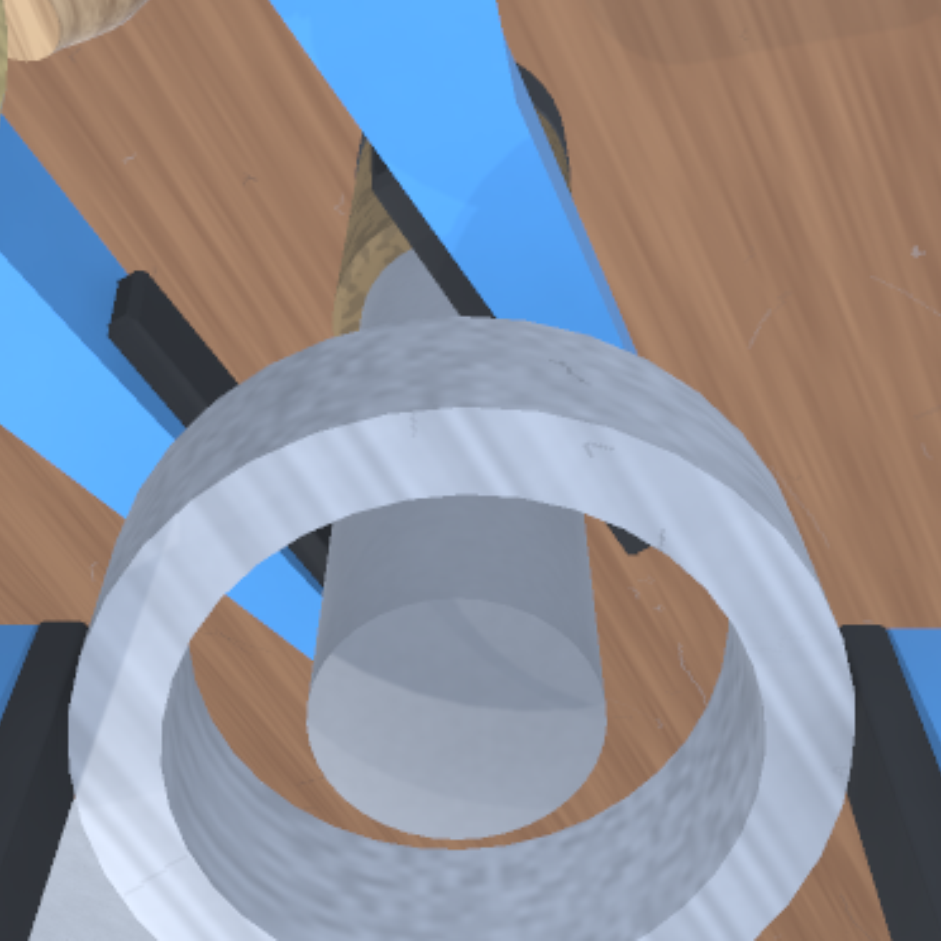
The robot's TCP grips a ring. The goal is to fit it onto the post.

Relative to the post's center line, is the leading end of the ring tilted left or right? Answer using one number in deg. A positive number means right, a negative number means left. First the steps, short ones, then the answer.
Leading end at (459, 635)
10 mm back along its center line: (466, 788)
If it were straight, that would be at (458, 795)
The difference has a component of 8.1 px right
At about 26.7 px/mm, that's 8.1 / 26.7 = 0.3 mm
Its tail end leans asin(0.3 / 10) = 2° that way, so its leading end points left
Answer: -2

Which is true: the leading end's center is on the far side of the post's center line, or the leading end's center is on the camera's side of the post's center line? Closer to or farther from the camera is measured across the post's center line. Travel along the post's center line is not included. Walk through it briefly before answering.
Leading end at (459, 635), post at (456, 723)
Gap along the axis ≈ 4.7 mm
Pushed straight on, it lands at (460, 573)
Its miss has a component of 150.1 px towards the camera
Scale that way ≈ 17.63 px/mm
Offset = 150.1 / 17.63 = 8.5 mm
Answer: camera's side

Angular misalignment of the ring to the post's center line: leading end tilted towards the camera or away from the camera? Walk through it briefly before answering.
If it were straight, the ring would be seen about 36° from end-on
It's seen about 34° from end-on
Its tail end leans 36 - 34 = 2° towards the camera, so its leading end points away from the camera
Answer: away

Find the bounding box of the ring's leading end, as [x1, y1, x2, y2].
[105, 316, 808, 907]

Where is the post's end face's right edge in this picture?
(606, 724)

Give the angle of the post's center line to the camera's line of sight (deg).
39

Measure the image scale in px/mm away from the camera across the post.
16.9

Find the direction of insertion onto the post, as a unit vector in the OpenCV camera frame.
[-0.01, -0.42, 0.91]
